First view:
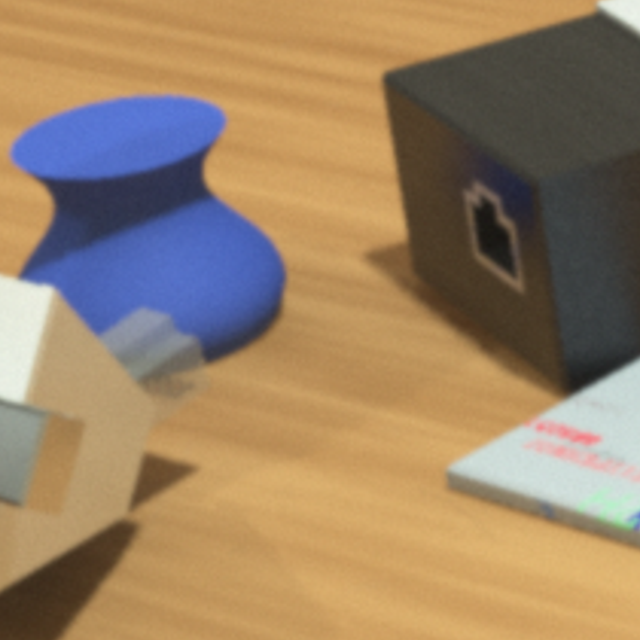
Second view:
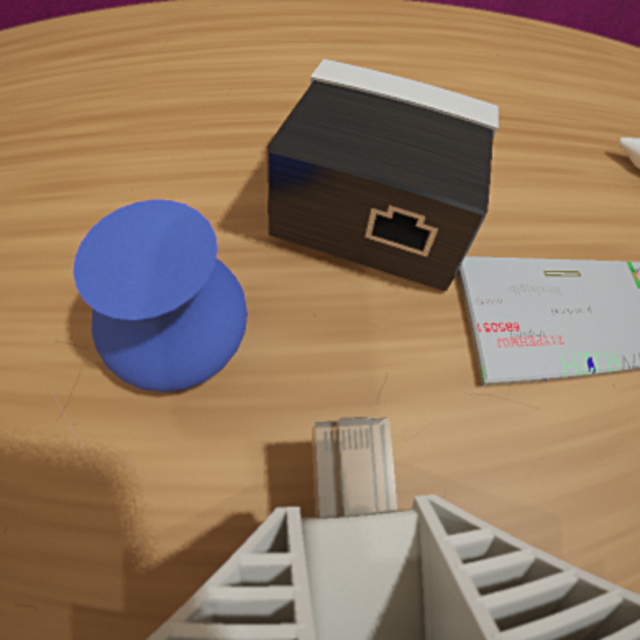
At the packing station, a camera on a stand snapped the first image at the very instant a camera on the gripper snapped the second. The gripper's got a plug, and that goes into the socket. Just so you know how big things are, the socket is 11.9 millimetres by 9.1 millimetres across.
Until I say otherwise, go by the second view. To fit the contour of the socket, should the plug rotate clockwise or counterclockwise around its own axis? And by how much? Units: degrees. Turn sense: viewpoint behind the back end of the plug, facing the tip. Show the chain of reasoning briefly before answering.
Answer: Across its tip, its midline runs from (313, 425) to (383, 420)
Matched to the socket, that would run from (312, 425) to (384, 420)
So it's rolled about 2° clockwise
Answer: counterclockwise, 2 degrees

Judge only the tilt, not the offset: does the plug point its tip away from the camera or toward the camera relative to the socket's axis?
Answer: toward

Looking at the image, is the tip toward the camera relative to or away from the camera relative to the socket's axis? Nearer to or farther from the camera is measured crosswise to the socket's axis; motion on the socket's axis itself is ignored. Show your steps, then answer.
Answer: The second view: tip at (349, 423), socket at (400, 232)
The first view: tip at (169, 351), socket at (494, 240)
Let g be the gap along the axis, d the offset away from the second view's camera, and s the offset to the right in the second view
s ≈ 1.7 mm
In the second view it looks 31.1 mm out along the axis: 0.73 g + 0.68 d - 0.01 s = 31.1
In the first view it looks 1.3 mm across the axis (down is positive): 0.92 d + 0.38 s = 1.3
Solving: g = 42.0 mm, d = 0.7 mm
Answer: away

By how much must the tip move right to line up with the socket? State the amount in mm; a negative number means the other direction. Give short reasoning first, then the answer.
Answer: Tip at (349, 423), socket at (400, 232)
Gap along the axis ≈ 41.8 mm
Pushed straight in, it lands at (407, 237)
Its miss has a component of 8.0 px right
Scale that way ≈ 4.73 px/mm
Offset = 8.0 / 4.73 = 1.7 mm
Answer: -1.7

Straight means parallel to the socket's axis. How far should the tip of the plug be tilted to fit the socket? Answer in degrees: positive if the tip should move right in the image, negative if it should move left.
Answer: +23°
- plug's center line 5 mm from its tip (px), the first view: (138, 373)
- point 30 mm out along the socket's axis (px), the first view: (258, 312)
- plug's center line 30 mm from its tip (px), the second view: (359, 605)
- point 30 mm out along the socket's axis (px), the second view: (361, 356)
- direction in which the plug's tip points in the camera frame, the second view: [-0.03, -0.86, 0.51]
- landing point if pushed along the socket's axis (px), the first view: (501, 250)

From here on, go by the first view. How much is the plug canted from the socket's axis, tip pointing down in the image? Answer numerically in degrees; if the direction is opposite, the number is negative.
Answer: -15

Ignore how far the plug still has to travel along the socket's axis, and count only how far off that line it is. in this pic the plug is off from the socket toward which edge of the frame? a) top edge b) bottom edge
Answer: b

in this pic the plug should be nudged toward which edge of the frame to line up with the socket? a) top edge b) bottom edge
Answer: a
